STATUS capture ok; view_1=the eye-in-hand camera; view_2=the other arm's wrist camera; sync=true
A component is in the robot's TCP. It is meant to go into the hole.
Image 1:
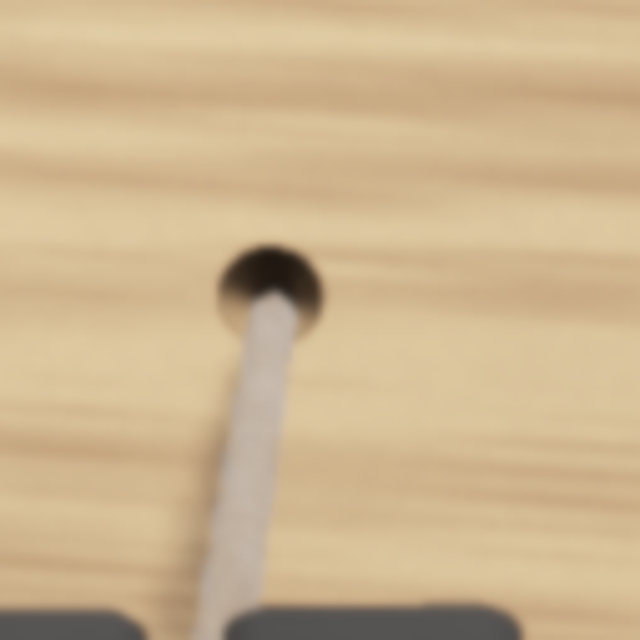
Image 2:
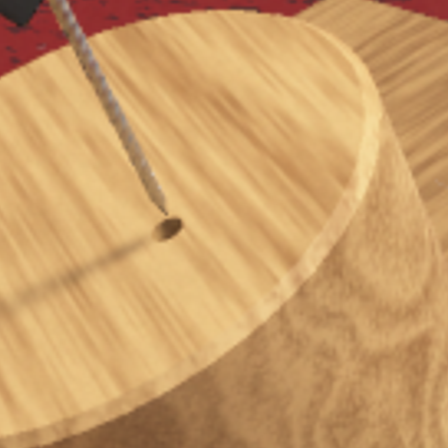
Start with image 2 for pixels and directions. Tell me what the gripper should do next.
It's lined up and straight, so guide it straight in.
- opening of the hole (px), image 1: [270, 296]
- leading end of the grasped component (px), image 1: [275, 296]
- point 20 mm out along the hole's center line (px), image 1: [243, 478]
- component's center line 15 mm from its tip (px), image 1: [255, 431]
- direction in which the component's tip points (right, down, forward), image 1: [0.01, -0.14, 0.99]
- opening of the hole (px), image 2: [167, 229]
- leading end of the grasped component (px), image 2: [166, 215]
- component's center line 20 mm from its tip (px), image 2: [107, 98]
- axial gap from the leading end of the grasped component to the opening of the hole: 2.2 mm
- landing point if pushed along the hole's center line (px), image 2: [172, 227]
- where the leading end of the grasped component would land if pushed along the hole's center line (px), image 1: [278, 279]

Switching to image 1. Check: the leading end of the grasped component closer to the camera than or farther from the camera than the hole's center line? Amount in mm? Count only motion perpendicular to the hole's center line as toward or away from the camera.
0.8 mm closer
